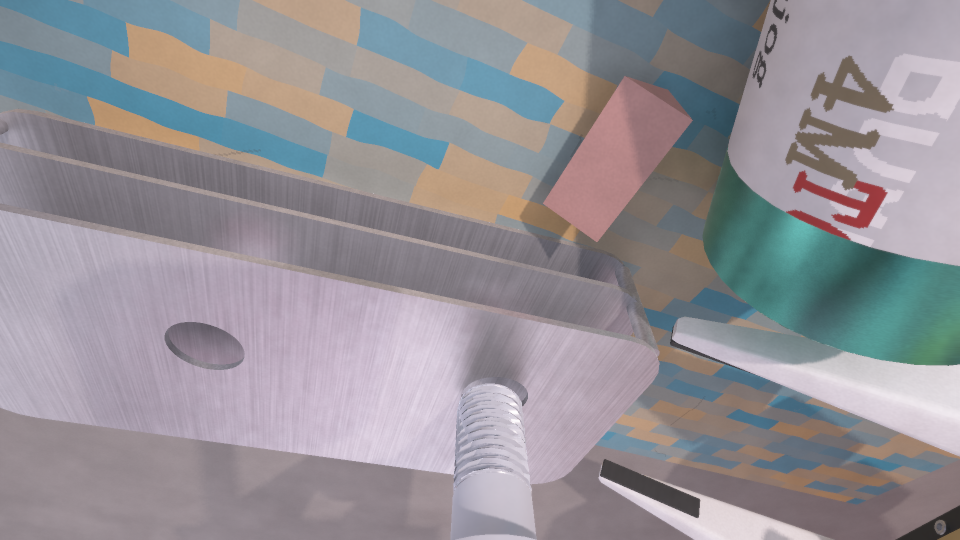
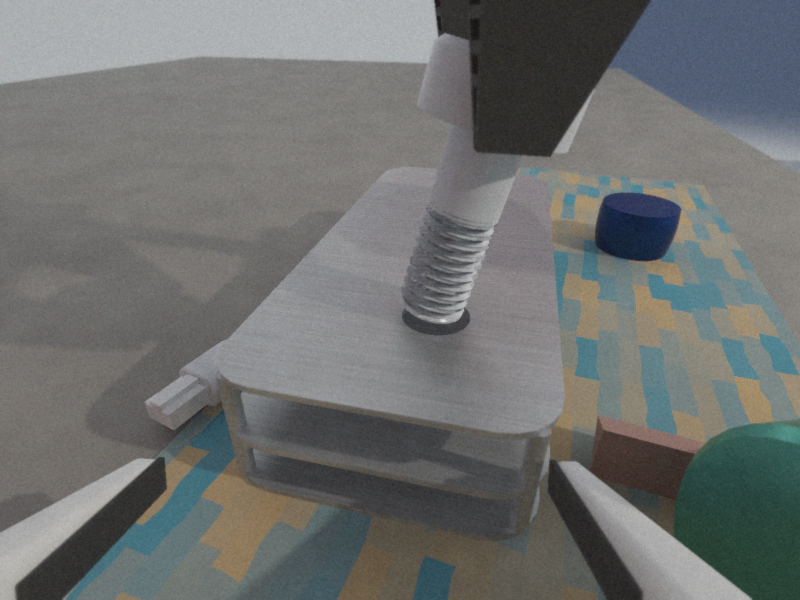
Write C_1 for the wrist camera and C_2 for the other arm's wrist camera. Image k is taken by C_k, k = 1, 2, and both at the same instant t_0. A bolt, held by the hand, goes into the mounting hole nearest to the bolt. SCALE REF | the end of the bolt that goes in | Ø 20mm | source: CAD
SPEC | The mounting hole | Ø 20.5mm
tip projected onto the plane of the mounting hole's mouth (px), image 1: x=489, y=399
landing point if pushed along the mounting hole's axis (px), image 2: x=430, y=312
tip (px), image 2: x=430, y=306
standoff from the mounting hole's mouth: 2.4 mm
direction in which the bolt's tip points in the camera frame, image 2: [-0.25, 0.83, 0.49]
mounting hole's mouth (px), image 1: x=494, y=396
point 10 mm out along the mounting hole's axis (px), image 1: x=495, y=426
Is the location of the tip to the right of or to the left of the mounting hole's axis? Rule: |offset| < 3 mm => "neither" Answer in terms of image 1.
neither
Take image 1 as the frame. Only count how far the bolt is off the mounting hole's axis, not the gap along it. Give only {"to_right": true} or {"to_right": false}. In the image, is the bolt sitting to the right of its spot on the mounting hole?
{"to_right": false}
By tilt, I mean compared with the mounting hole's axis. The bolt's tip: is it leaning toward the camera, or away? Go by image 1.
away
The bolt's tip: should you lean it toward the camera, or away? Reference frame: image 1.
toward
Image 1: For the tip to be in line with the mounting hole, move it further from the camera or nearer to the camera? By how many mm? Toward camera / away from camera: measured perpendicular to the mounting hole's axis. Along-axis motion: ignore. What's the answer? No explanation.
1.6 mm nearer
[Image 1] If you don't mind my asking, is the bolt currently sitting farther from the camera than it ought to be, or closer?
farther
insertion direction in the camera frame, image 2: [-0.01, 0.86, 0.52]
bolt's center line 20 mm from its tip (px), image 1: x=491, y=460
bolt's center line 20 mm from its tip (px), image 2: x=450, y=246
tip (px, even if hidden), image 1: x=489, y=406
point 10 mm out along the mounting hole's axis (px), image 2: x=437, y=286
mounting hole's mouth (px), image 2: x=435, y=315
